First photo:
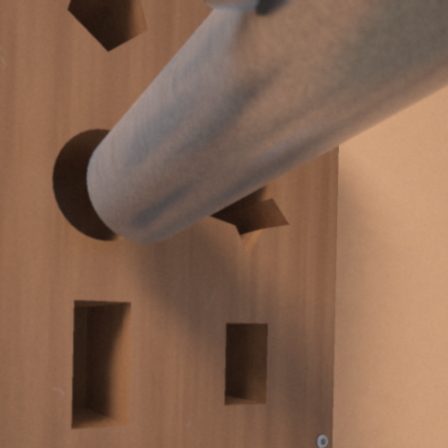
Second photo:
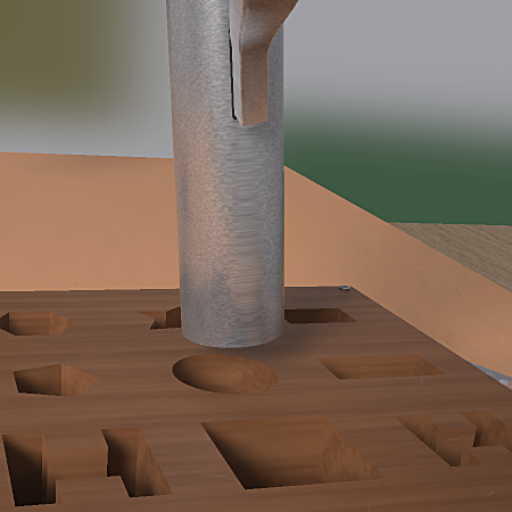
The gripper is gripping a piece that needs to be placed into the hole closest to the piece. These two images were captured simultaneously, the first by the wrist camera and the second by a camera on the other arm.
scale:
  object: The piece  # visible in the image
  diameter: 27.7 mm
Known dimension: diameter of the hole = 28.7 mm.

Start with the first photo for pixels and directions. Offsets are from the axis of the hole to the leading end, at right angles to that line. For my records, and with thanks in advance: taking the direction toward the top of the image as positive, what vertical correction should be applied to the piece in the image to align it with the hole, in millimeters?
+2.9 mm
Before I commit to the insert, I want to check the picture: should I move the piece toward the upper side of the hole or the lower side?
Move it toward the upper side in the picture.
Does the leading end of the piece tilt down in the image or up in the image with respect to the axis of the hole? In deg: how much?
Down, 6°
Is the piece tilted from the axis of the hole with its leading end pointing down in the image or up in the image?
Down
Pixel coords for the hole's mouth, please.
(105, 185)
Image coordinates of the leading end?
(140, 187)
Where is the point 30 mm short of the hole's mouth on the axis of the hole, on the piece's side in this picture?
(163, 144)
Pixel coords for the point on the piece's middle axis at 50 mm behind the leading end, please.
(300, 57)
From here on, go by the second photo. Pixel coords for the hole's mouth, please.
(225, 372)
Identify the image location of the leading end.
(232, 329)
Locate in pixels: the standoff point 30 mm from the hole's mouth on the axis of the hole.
(234, 264)
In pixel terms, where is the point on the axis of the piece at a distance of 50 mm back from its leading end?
(228, 141)
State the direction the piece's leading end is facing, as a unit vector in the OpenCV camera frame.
[0.05, 0.93, 0.36]
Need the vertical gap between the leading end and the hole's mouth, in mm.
10.7 mm
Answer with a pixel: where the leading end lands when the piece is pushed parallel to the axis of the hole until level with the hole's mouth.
(229, 366)
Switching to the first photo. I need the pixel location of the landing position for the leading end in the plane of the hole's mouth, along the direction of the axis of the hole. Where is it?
(121, 198)
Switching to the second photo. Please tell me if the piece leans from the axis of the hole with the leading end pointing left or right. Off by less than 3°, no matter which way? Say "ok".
Right
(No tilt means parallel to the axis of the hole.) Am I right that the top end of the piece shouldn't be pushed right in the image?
No
